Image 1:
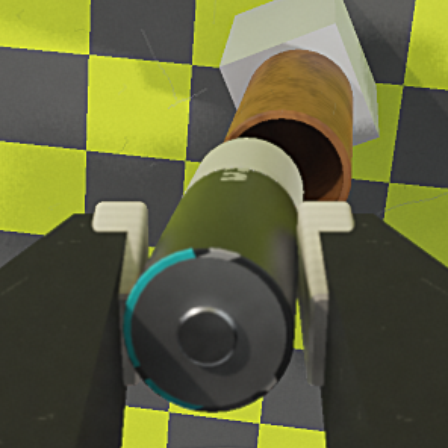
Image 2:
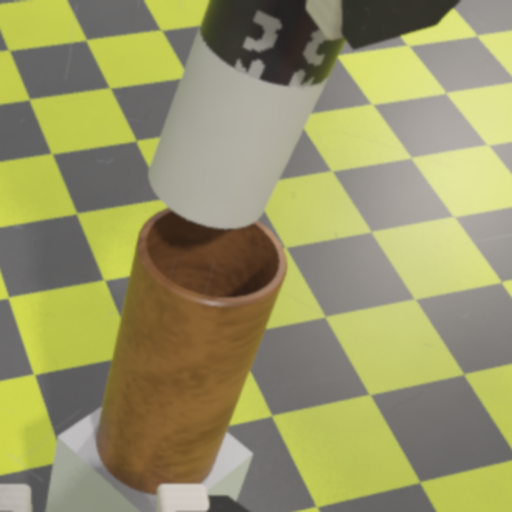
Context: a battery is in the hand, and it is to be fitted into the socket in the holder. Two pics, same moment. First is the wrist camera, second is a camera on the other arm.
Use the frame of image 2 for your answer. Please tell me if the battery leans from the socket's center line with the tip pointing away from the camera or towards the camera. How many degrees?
Towards, 2°
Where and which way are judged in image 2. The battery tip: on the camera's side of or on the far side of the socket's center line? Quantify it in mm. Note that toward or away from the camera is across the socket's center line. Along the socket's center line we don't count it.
Far side, 4.0 mm
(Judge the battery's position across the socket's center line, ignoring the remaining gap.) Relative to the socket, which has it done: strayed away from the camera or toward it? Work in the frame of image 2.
away
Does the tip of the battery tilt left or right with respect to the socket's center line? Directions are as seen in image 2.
Left
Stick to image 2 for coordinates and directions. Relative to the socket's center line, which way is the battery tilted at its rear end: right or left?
Right
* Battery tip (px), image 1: (247,191)
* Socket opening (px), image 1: (283,176)
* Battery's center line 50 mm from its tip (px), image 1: (220,287)
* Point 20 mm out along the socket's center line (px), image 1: (273,218)
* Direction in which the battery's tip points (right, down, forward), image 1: [0.12, -0.17, 0.98]
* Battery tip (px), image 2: (206,189)
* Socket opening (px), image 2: (212,250)
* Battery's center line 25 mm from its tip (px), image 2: (269,38)
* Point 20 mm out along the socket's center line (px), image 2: (245,140)
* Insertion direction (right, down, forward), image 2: [-0.10, 0.62, 0.77]
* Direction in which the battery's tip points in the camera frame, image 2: [-0.22, 0.62, 0.75]
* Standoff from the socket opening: 7.6 mm
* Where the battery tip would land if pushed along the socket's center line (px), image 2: (195,228)
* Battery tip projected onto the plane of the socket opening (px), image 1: (252,176)
